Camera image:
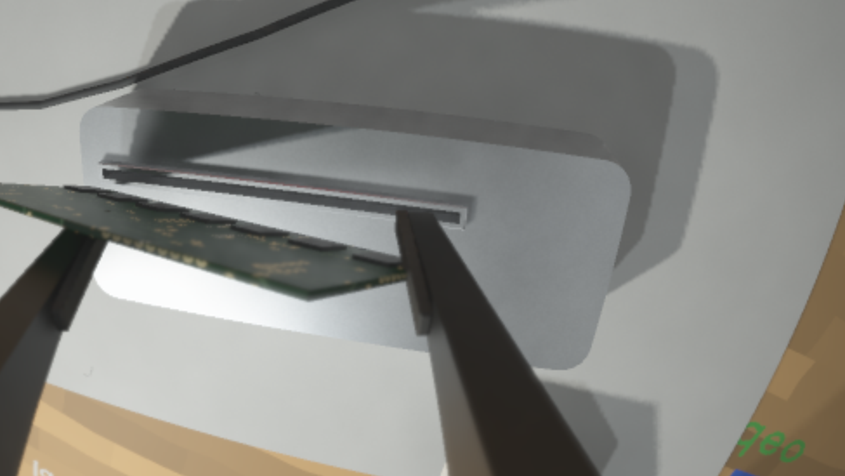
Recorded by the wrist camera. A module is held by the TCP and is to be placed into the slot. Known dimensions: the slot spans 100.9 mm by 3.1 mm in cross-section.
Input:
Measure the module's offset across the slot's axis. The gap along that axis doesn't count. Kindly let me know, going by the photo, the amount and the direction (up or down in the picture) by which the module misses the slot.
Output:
Down, 2.3 mm

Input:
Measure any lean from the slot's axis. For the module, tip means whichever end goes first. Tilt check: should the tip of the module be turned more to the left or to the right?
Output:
left

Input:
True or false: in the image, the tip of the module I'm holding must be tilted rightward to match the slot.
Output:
False

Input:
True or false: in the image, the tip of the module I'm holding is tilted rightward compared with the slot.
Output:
True

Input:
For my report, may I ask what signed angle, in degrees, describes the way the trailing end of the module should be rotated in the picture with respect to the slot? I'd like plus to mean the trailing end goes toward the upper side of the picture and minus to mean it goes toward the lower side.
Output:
-20°
